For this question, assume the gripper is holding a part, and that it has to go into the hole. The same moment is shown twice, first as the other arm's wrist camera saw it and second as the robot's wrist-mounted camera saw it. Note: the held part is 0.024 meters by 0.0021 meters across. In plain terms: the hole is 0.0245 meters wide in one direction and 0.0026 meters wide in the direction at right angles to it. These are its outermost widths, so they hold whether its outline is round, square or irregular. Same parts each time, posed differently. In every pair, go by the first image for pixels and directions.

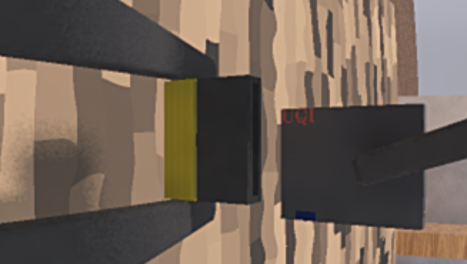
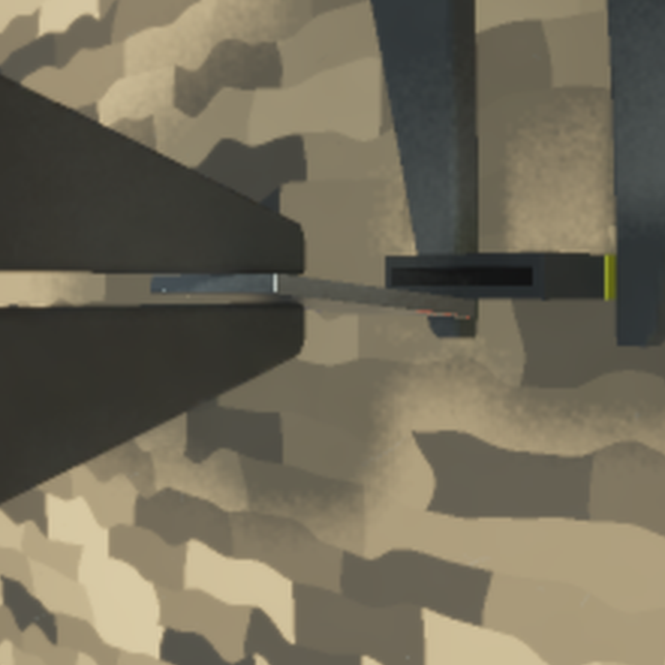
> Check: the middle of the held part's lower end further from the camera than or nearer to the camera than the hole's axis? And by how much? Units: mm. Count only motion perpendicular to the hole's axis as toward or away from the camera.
4.2 mm further
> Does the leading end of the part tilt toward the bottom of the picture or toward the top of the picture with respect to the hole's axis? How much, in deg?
0°
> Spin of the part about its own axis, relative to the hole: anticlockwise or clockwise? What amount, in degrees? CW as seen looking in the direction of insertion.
0°
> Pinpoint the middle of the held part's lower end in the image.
x=282, y=163
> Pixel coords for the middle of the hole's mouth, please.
x=255, y=139
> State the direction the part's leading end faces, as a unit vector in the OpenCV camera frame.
[-0.77, 0.00, 0.64]

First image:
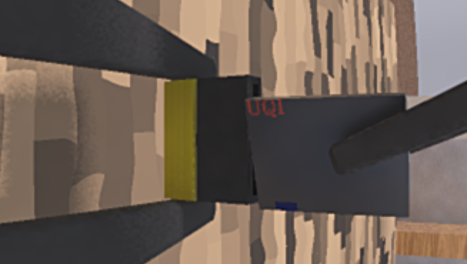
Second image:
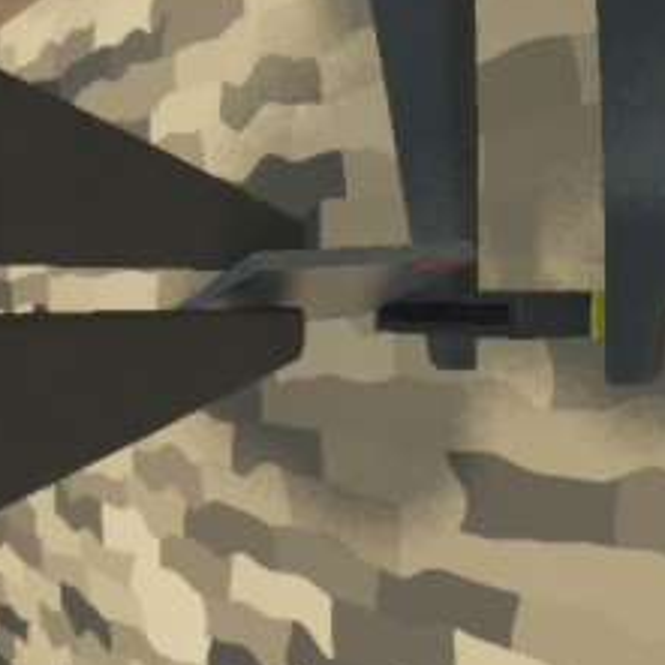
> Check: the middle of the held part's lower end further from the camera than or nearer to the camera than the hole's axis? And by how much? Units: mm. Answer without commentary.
4.1 mm nearer
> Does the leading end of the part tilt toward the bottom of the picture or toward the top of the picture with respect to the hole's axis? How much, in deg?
0°
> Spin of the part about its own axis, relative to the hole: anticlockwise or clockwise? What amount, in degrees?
19° anticlockwise
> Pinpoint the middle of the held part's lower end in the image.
x=253, y=155
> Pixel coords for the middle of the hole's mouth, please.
x=255, y=139
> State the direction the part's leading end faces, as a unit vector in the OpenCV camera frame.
[-0.86, 0.00, 0.51]

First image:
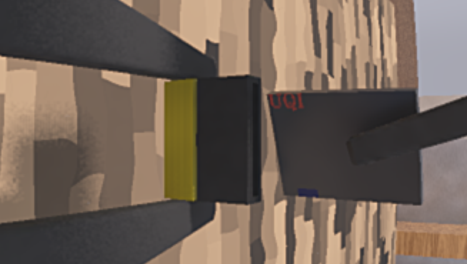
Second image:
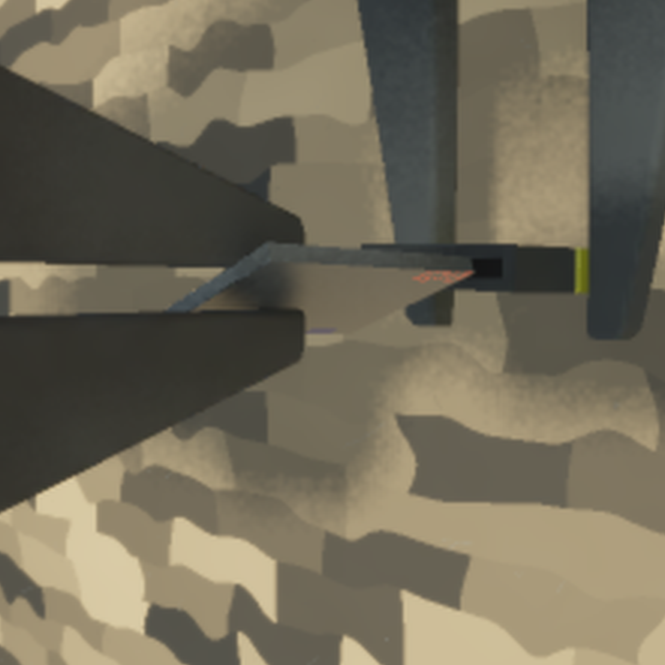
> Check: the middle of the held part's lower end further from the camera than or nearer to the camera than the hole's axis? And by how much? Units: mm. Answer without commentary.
4.1 mm further
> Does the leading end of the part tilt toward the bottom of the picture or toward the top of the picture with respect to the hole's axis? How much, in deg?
1° up
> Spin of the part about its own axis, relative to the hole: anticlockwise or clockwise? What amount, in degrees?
22° anticlockwise
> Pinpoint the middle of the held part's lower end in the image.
x=277, y=144
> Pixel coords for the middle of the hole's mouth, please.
x=255, y=139
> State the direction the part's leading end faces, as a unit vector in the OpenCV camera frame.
[-0.81, -0.02, 0.59]
